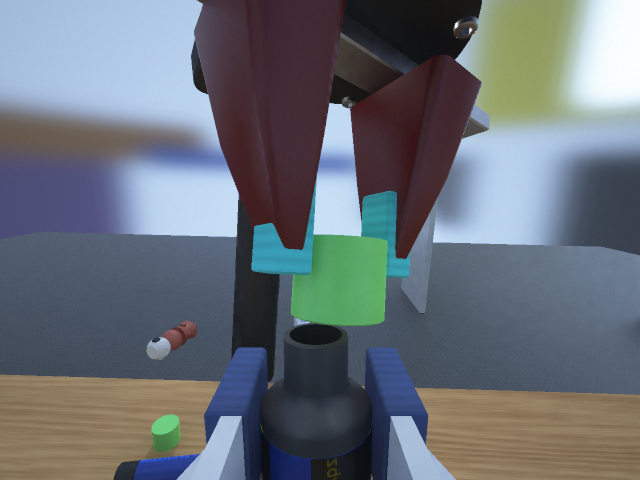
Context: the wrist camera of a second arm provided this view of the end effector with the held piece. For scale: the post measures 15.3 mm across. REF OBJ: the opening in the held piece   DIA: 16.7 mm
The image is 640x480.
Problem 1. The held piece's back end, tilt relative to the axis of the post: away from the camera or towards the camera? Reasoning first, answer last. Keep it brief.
If it were straight, the held piece would be seen about 71° from end-on
It's seen about 80° from end-on
Its back end leans 80 - 71 = 9° away from the camera, so its leading end points towards the camera
Answer: away
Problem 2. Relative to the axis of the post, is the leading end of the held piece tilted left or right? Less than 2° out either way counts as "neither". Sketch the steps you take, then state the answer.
Leading end at (336, 316)
10 mm back along its center line: (339, 273)
If it were straight, that would be at (337, 274)
The difference has a component of 2.4 px right
At about 4.27 px/mm, that's 2.4 / 4.27 = 0.6 mm
Its back end leans asin(0.6 / 10) = 3° that way, so its leading end points left
Answer: left
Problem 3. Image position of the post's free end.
(315, 333)
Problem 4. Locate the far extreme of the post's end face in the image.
(316, 322)
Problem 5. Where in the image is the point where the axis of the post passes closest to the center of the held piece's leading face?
(315, 316)
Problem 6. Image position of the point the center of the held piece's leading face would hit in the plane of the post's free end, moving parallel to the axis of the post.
(336, 333)
